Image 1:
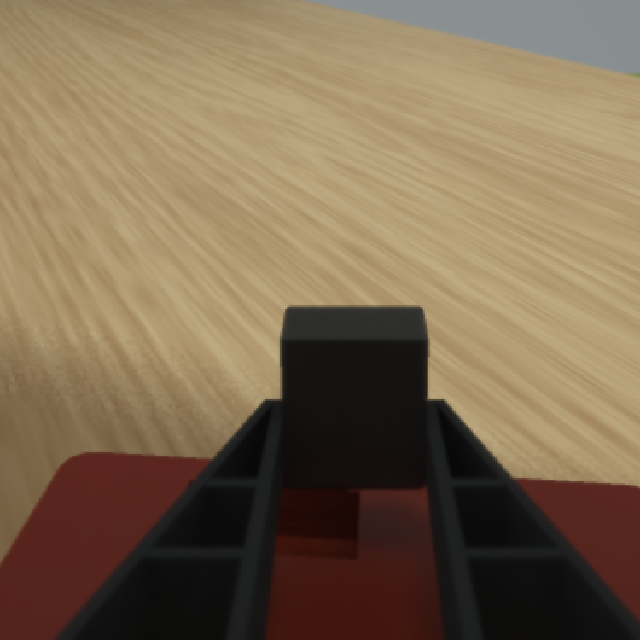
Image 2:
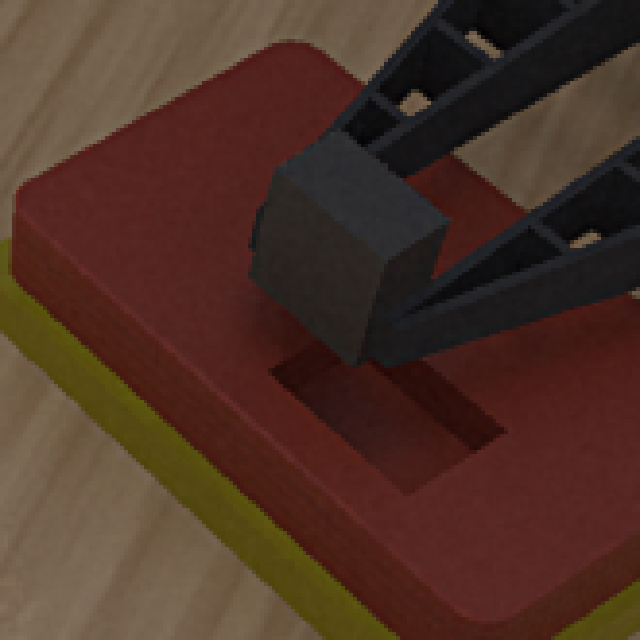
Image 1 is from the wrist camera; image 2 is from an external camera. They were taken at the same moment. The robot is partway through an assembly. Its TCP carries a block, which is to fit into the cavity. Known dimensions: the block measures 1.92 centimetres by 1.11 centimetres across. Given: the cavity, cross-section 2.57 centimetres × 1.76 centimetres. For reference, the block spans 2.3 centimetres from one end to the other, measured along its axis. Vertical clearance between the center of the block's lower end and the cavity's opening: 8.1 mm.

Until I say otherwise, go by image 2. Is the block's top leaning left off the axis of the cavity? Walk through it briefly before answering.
Lower end at (330, 305)
20 mm back along its center line: (358, 204)
If it were straight, that would be at (352, 199)
The difference has a component of 6.9 px right
At about 8.31 px/mm, that's 6.9 / 8.31 = 0.8 mm
Its top leans asin(0.8 / 20) = 2° that way, so its lower end points left
=> No

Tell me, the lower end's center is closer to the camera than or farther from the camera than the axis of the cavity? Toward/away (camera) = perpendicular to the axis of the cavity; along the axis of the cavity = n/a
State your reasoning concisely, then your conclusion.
Image 2: lower end at (330, 305), cavity at (385, 401)
Image 1: lower end at (354, 471), cavity at (268, 517)
Let g be the gap along the axis, d the offset away from image 2's camera, and s the offset to the right in image 2
s ≈ -9.4 mm
In image 2 it looks 10.5 mm out along the axis: 0.65 g + 0.76 d + 0.01 s = 10.5
In image 1 it looks 6.3 mm out along the axis: 0.85 g - 0.45 d - 0.28 s = 6.3
Solving: g = 8.1 mm, d = 7.1 mm
=> Farther

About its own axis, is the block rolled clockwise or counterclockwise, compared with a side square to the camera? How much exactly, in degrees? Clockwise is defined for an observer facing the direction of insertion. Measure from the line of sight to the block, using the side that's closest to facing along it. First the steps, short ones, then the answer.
Across its lower end, its midline runs from (282, 263) to (380, 348)
Square to the camera, that would run from (262, 288) to (399, 322)
So it's rolled about 34° clockwise
=> Clockwise, 34 deg

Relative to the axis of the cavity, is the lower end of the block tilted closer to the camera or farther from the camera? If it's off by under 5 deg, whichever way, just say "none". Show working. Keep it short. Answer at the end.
If it were straight, the block would be seen about 42° from end-on
It's seen about 41° from end-on
Its top leans 42 - 41 = 1° closer to the camera, so its lower end points farther from the camera
=> none

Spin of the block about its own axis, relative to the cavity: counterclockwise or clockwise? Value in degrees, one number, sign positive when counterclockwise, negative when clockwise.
2

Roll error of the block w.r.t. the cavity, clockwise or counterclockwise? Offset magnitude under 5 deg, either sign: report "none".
none
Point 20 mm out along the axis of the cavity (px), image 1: (272, 388)
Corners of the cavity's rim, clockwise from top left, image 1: (189, 480), (360, 490), (357, 559), (165, 547)
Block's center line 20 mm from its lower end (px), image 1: (354, 338)
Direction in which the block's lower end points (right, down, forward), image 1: [0.00, 0.96, 0.27]
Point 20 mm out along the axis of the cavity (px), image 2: (410, 298)
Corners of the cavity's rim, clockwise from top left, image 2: (266, 371), (366, 311), (508, 431), (406, 496)
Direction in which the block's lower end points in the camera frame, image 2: [0.03, 0.61, 0.79]
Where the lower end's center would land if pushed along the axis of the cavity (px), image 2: (322, 346)
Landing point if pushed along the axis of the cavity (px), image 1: (351, 522)

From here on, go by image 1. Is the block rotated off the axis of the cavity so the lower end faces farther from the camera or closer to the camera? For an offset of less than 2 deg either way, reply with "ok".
ok

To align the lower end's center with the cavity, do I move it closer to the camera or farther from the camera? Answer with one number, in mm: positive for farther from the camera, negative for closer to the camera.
0.5
